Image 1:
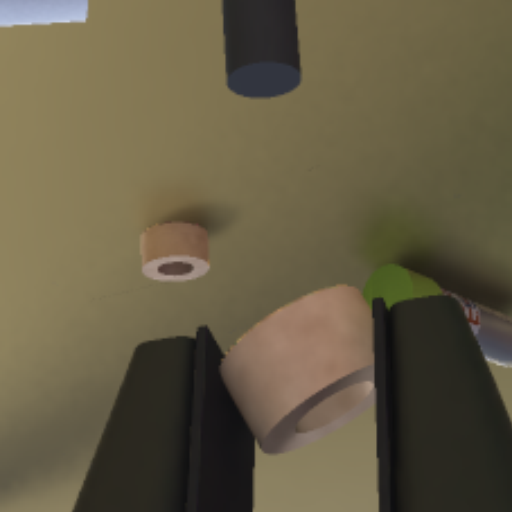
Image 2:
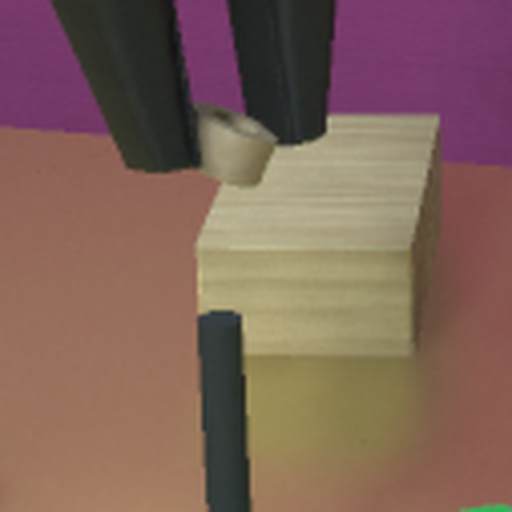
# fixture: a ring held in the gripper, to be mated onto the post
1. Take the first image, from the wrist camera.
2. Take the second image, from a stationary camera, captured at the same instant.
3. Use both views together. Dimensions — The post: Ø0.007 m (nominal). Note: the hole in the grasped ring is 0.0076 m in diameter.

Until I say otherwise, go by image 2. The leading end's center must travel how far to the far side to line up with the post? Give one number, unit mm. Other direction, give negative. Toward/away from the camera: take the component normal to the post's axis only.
0.1
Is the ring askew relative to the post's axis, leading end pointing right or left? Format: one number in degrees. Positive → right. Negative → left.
-25
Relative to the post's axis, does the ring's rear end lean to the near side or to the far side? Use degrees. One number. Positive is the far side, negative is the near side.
5
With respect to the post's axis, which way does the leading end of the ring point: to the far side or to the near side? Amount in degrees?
5 degrees to the near side
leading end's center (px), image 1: (289, 331)
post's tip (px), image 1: (264, 80)
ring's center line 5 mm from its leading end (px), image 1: (318, 380)
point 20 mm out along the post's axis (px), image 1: (278, 282)
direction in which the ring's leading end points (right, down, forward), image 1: [-0.50, -0.76, 0.41]
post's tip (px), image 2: (219, 318)
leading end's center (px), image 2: (215, 168)
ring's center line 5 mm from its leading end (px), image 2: (228, 137)
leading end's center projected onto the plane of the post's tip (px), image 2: (223, 318)
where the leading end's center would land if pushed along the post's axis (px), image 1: (270, 81)
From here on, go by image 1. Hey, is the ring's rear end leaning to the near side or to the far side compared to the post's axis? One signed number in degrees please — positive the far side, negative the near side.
0
